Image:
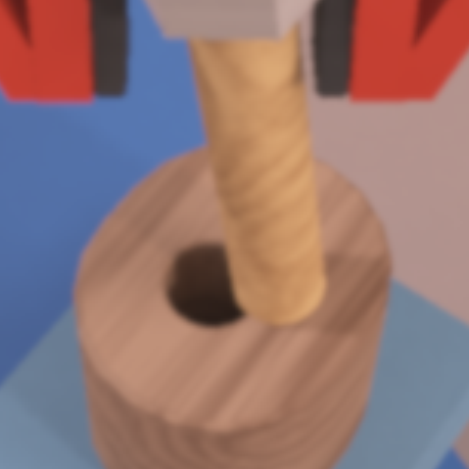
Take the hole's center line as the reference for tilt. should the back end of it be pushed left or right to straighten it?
right
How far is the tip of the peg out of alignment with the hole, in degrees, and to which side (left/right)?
6 degrees, right
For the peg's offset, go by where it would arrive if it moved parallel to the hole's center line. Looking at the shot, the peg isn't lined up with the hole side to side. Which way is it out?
Right
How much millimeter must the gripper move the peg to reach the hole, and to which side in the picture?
4.5 mm to the left
